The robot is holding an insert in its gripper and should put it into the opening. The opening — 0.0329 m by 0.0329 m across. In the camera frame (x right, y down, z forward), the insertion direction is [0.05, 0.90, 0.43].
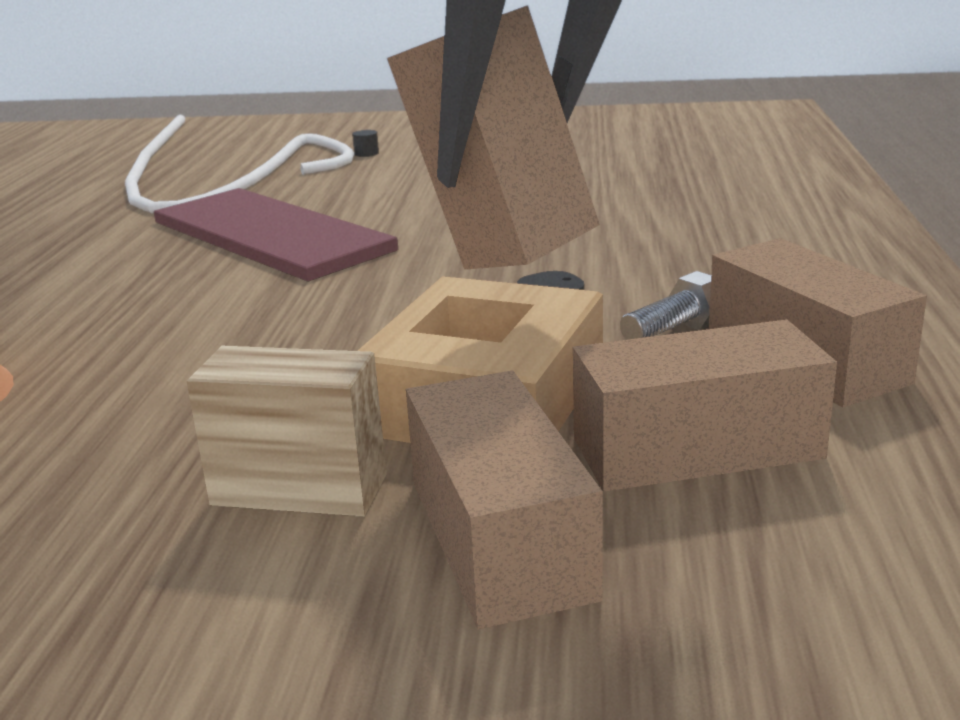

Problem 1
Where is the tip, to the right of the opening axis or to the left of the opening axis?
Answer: Right
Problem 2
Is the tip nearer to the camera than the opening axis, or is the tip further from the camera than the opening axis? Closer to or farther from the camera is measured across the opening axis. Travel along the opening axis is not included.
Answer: Nearer
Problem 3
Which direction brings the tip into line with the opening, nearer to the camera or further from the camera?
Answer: Further
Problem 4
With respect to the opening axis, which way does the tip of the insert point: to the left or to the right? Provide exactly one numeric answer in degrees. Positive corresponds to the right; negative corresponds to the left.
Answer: 16.9
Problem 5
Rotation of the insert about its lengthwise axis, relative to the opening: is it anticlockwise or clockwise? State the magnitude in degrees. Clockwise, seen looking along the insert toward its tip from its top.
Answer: 27.1° clockwise
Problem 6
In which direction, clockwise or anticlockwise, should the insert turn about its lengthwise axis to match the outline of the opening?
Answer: Anticlockwise
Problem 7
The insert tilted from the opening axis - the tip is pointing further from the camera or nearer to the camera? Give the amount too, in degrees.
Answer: 8.1° nearer
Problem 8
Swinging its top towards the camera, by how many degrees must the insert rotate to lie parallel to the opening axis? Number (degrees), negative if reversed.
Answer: 8.1
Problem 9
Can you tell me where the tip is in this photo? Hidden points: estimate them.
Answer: (531, 247)
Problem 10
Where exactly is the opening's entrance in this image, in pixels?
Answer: (472, 317)
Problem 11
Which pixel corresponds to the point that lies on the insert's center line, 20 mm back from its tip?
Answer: (510, 188)
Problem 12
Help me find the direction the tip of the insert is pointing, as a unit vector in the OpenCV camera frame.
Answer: [0.34, 0.90, 0.28]
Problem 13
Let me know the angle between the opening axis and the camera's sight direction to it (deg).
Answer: 67.0
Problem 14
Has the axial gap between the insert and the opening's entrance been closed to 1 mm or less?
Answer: No
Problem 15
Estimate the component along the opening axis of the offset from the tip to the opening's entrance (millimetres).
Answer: 27.0
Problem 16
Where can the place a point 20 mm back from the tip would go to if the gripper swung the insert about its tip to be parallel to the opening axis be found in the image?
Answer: (529, 187)
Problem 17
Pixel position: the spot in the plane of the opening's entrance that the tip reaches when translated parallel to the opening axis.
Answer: (533, 324)
